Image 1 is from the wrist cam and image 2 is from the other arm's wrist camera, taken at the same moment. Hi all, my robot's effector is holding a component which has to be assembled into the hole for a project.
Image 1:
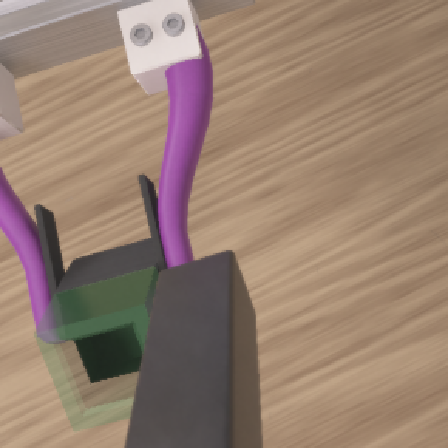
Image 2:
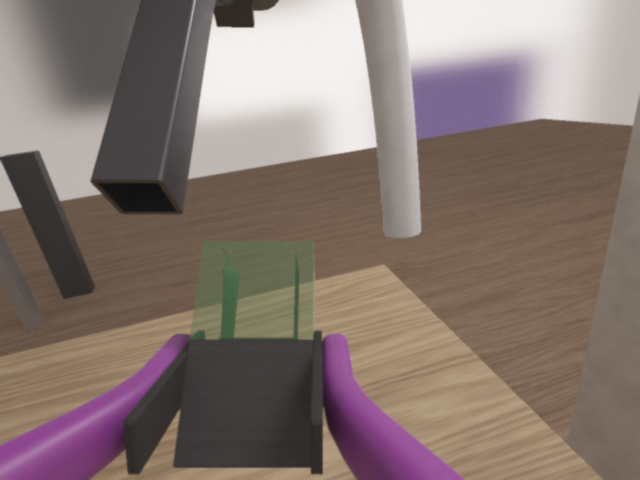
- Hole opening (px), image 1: (108, 370)
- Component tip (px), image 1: (207, 295)
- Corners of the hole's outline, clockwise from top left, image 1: (59, 346), (131, 327), (156, 393), (85, 411)
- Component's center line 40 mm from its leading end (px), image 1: (200, 406)
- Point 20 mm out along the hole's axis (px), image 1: (91, 420)
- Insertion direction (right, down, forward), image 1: [0.05, -0.35, 0.94]
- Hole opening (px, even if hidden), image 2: (265, 260)
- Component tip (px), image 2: (140, 198)
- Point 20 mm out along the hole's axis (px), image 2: (269, 190)
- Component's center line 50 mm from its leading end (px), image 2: (172, 43)
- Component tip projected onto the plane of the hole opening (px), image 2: (131, 237)
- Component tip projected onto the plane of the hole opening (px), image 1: (210, 276)

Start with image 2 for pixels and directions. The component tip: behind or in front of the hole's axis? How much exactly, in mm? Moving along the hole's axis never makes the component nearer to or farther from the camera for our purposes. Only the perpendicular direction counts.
In front, 5.1 mm

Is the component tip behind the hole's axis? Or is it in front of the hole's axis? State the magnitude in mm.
In front, 5.1 mm

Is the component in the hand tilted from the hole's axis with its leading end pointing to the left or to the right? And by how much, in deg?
Right, 1°

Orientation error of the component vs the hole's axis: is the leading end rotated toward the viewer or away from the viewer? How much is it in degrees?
Toward, 1°

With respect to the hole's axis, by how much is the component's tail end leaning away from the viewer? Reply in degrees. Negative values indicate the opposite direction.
1

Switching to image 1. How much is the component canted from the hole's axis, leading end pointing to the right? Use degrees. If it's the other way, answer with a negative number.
-1
